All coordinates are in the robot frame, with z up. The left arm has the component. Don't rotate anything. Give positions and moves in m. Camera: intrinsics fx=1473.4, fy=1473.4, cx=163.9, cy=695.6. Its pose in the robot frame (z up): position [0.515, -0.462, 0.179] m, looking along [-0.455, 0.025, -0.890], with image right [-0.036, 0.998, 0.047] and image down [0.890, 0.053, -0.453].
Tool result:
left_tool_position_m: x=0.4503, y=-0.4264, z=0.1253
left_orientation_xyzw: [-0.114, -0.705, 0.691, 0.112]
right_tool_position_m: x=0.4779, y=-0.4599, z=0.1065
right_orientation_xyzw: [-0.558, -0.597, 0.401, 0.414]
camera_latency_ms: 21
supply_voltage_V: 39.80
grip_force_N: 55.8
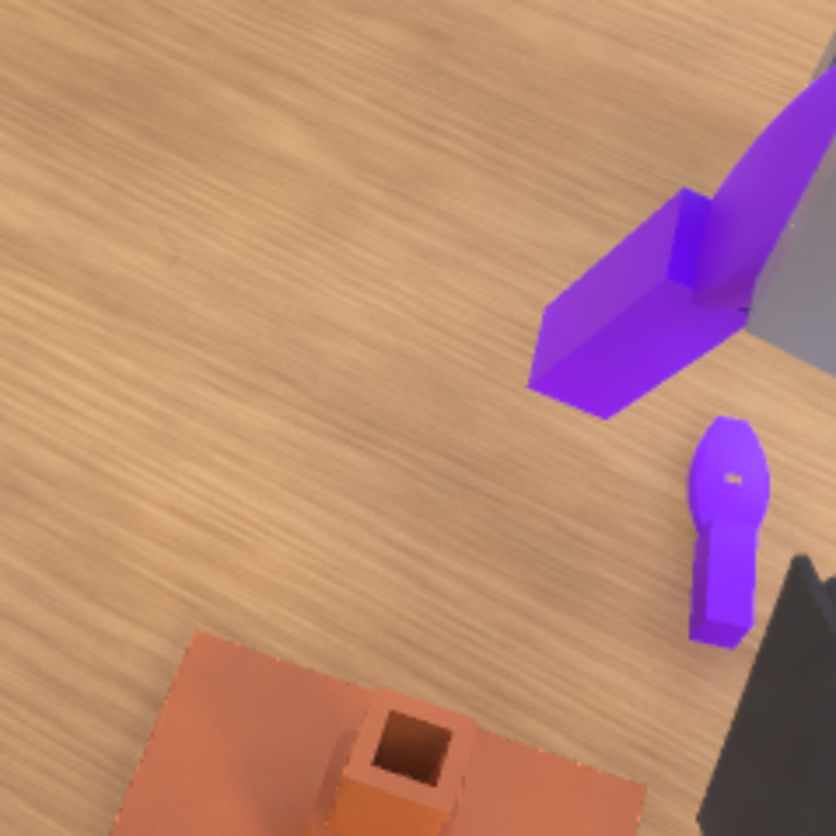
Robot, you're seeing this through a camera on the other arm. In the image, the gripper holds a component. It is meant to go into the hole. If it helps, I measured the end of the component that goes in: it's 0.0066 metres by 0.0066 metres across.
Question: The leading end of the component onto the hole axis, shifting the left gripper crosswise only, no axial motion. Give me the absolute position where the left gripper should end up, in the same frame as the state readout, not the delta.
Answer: x=0.4518, y=-0.4258, z=0.1253
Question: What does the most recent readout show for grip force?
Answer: 55.8 N
